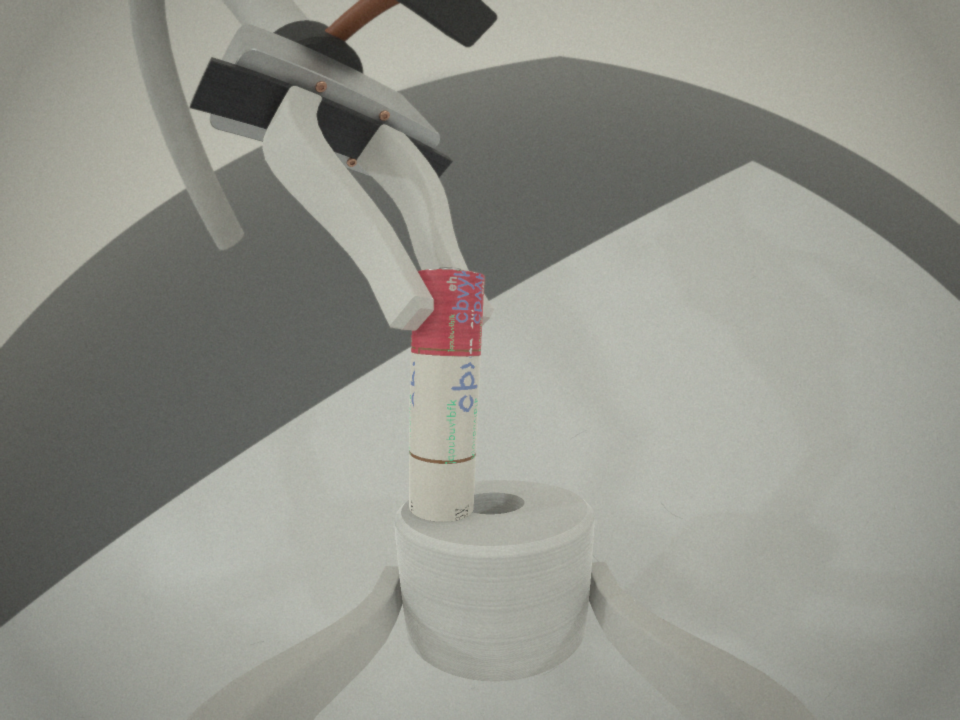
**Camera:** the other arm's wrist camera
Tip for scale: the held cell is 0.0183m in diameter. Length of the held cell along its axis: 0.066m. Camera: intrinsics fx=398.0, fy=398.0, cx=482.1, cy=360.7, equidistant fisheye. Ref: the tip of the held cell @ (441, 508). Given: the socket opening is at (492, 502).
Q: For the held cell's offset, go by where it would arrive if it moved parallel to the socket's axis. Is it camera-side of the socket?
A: Yes.
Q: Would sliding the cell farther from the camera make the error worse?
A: No
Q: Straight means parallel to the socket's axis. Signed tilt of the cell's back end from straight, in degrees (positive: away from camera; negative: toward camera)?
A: -5°
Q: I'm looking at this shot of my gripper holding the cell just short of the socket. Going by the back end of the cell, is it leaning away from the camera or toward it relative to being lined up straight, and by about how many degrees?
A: Toward the camera, 5°
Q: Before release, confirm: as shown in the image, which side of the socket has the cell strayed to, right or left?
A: Left
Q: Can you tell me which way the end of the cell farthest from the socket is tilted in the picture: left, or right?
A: Right
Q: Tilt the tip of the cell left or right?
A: Right
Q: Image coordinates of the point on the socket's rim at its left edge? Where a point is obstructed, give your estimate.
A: (459, 503)
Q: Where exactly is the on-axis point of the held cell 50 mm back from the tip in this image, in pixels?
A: (446, 330)
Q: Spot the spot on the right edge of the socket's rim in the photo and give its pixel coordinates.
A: (524, 500)
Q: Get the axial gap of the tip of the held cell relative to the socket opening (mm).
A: 1.1 mm
